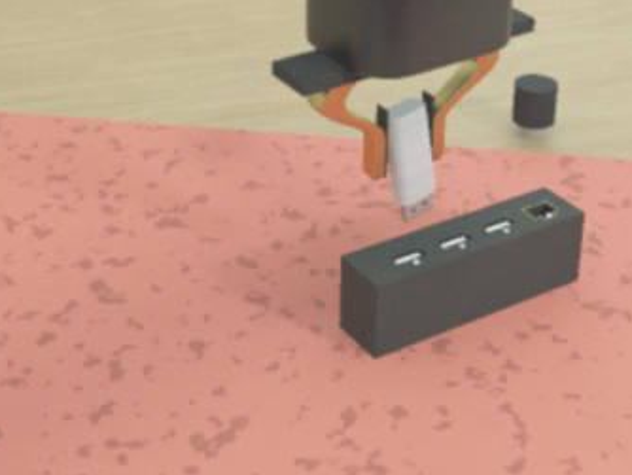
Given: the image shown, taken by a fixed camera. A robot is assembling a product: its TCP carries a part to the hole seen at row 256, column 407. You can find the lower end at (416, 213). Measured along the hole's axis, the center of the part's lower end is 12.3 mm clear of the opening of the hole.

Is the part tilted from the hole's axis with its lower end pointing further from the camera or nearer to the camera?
further
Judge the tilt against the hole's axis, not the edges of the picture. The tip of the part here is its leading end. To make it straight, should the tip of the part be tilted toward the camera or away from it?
The tip should be tilted 4° toward the camera.
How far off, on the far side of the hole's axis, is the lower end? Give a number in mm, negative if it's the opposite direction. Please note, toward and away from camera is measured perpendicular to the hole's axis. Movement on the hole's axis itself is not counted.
11.3
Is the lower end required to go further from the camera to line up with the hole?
no
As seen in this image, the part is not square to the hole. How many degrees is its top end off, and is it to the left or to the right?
8 degrees, to the left
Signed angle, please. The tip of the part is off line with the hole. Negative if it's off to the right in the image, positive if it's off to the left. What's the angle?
-8°
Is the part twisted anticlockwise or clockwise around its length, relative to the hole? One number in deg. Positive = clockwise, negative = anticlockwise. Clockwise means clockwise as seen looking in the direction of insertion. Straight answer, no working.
-5
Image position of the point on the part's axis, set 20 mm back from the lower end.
(411, 170)
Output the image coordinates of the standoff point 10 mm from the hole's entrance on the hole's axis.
(408, 233)
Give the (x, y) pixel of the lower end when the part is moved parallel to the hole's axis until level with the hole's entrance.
(415, 240)
